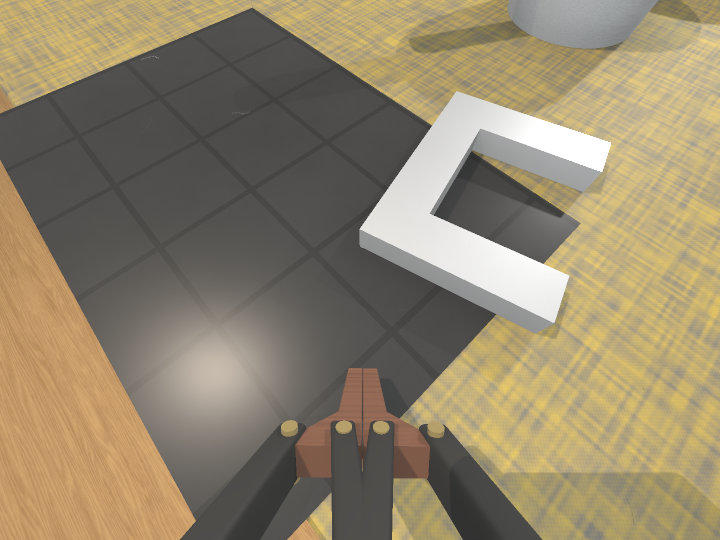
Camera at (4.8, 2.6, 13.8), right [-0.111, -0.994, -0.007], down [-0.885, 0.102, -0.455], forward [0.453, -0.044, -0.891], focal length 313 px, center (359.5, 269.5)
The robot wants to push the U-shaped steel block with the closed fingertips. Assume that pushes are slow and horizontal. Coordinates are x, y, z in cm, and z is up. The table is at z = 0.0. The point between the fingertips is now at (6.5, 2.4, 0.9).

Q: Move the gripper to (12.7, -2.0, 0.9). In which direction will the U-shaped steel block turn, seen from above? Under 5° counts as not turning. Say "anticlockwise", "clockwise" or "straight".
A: straight

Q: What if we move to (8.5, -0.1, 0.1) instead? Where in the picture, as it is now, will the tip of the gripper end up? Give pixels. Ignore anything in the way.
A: (413, 331)

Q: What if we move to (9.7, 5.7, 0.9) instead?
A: (278, 311)

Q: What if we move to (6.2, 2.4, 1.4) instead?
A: (363, 388)
